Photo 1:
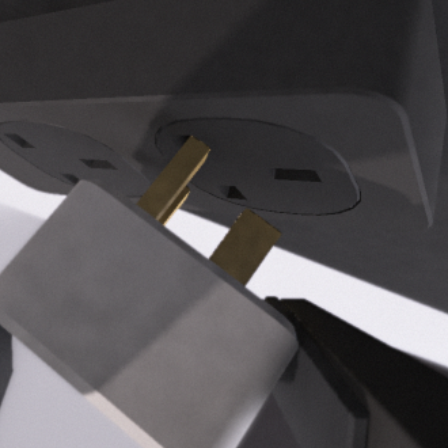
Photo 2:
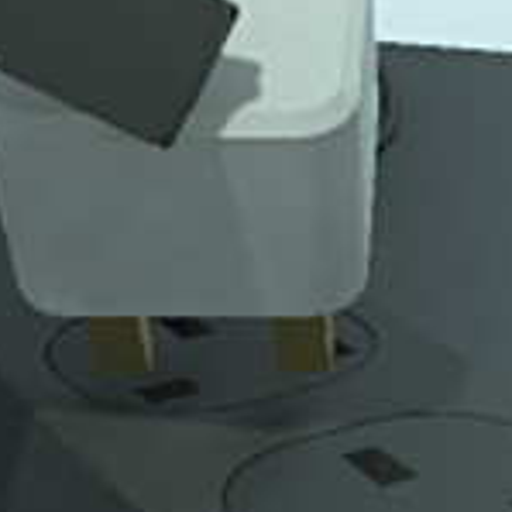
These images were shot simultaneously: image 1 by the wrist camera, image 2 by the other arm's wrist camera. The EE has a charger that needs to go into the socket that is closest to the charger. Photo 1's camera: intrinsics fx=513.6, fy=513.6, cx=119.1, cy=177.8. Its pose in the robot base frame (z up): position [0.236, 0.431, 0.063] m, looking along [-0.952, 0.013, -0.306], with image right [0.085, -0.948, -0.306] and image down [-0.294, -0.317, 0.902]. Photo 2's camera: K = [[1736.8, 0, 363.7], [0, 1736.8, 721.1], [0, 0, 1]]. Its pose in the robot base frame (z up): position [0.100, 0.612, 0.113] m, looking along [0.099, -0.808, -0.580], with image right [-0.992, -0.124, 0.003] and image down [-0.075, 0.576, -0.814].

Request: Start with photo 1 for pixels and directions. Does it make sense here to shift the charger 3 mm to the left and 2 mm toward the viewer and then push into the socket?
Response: No. That move goes the wrong way. Tilt the charger's tail end 20 degrees to the right and 5 degrees away from the viewer, pivoting on its leading end. Turn it 35 degrees anticlockwise, as seen from its tail end. Move the charger 3 mm to the right and 2 mm toward the viewer. Then push it straight in.
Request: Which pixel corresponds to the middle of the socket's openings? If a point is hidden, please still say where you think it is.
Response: [254, 172]
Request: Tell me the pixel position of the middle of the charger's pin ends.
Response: [229, 198]
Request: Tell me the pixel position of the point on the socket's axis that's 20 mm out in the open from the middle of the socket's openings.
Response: [229, 272]
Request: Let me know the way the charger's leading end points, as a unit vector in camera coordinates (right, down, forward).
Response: [0.62, -0.74, 0.28]
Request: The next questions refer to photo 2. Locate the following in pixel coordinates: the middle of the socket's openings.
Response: [211, 344]
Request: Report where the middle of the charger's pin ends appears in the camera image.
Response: [222, 311]
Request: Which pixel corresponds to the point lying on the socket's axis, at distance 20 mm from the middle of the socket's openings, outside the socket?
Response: [203, 189]
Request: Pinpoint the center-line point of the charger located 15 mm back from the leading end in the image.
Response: [209, 214]
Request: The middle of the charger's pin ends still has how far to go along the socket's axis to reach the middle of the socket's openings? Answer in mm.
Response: 6 mm
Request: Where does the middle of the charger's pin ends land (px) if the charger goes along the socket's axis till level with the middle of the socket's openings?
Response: [224, 354]
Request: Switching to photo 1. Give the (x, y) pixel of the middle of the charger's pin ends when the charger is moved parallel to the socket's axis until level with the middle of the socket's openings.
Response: [236, 171]
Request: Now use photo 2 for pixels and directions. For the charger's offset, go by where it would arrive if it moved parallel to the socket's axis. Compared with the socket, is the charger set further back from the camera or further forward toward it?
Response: Further forward
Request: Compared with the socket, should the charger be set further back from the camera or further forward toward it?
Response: Further back
